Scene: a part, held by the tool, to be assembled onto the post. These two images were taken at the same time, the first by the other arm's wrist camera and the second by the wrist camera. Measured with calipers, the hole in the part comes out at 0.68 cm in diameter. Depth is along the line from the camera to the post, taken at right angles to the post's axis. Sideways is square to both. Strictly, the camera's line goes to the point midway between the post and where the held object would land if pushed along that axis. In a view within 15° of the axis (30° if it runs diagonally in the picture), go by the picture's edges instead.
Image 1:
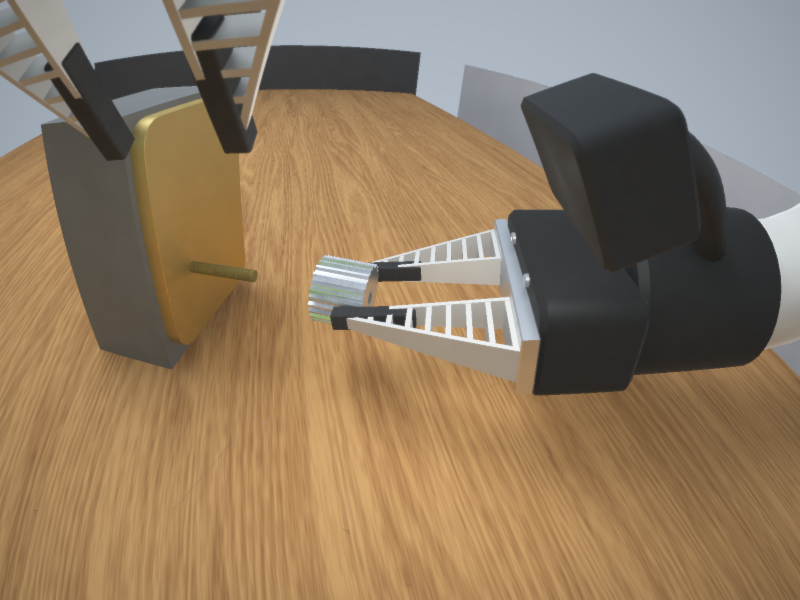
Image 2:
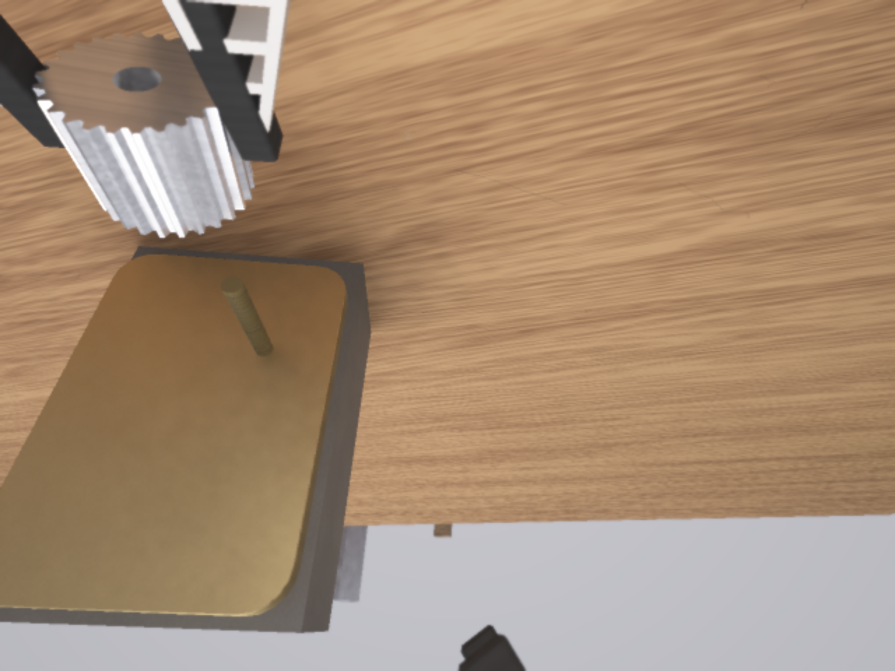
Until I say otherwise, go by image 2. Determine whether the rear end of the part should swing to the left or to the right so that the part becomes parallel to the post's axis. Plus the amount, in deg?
4° left
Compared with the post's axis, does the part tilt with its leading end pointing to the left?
Yes
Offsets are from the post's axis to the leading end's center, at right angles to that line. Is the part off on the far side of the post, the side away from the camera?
Yes
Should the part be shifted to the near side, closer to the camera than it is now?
Yes
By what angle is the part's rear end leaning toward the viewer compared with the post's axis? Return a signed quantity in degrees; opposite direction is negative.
3
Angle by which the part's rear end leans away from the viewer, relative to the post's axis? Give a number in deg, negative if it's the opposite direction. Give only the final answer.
-3
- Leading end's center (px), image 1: (320,287)
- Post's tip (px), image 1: (255,276)
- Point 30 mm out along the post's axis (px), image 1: (322,286)
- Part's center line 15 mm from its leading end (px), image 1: (354,294)
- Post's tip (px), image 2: (231,284)
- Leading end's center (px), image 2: (180,185)
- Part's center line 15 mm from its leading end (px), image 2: (152,115)
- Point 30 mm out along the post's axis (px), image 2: (183,187)
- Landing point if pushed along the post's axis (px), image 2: (227,277)
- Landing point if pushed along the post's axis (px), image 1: (256,278)
